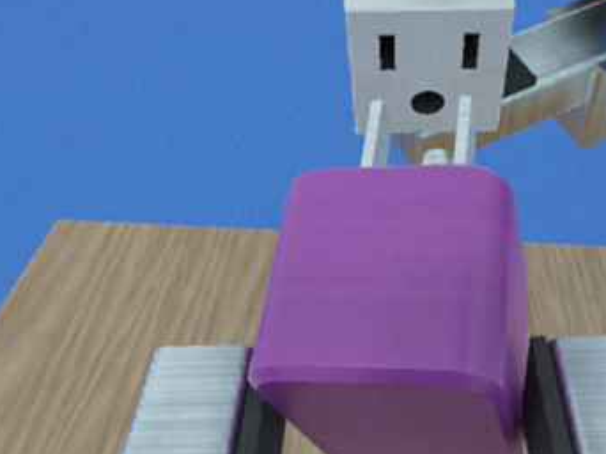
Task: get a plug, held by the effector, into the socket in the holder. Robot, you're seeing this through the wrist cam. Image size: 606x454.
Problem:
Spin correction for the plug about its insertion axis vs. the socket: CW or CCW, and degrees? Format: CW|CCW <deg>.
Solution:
CW 11
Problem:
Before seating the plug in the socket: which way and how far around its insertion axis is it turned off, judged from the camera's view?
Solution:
counterclockwise 11°
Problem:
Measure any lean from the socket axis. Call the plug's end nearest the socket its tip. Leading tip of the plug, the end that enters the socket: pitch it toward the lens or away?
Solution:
Away
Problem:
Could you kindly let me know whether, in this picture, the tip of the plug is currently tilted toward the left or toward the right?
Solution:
The tip is tilted toward the right.
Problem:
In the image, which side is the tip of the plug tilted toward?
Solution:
Right
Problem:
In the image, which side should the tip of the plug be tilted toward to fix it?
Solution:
Left
